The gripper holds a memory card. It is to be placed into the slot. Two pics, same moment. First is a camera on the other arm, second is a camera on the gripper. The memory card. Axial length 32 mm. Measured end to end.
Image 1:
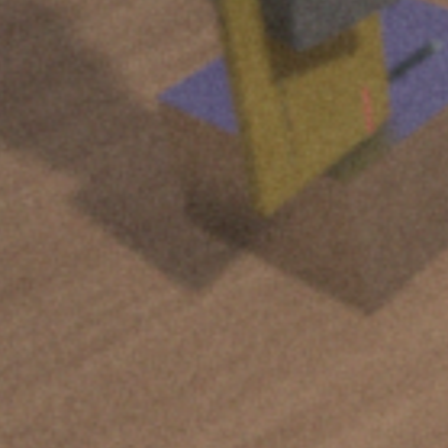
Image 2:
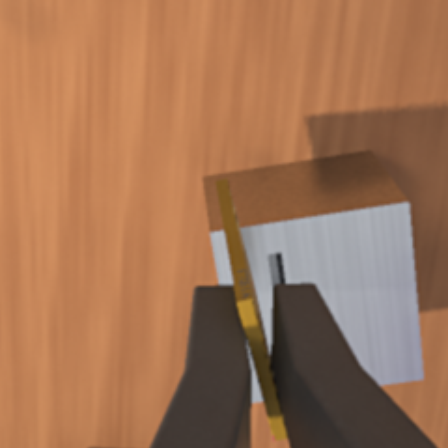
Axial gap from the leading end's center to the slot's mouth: 0.6 mm
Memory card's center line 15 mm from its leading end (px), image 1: [309, 57]
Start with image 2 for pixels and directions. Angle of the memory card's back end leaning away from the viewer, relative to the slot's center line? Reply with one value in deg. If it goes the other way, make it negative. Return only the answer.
2
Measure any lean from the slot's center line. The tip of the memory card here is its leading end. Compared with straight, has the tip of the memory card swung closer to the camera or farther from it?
closer
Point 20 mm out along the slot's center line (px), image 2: [305, 392]
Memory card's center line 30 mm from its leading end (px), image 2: [261, 362]
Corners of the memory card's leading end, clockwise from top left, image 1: [252, 212], [378, 112], [391, 116], [266, 218]
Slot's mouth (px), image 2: [282, 310]
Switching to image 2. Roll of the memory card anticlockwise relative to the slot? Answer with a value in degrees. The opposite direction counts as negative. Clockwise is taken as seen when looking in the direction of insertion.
4
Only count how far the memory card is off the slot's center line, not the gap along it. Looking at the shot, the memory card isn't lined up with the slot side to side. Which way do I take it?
Right
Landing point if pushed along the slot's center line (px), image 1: [326, 166]
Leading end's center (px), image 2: [236, 237]
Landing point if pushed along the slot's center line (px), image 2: [235, 235]
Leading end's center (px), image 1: [325, 162]
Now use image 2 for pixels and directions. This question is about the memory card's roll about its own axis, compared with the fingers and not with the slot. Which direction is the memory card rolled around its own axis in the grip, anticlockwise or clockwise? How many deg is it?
Anticlockwise, 13 deg
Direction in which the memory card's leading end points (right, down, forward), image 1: [0.05, 0.85, 0.52]
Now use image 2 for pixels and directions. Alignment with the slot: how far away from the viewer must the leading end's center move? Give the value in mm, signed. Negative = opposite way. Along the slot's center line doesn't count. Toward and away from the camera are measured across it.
17.5
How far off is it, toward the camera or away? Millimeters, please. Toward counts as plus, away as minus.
+17.5 mm
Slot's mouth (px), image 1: [381, 84]
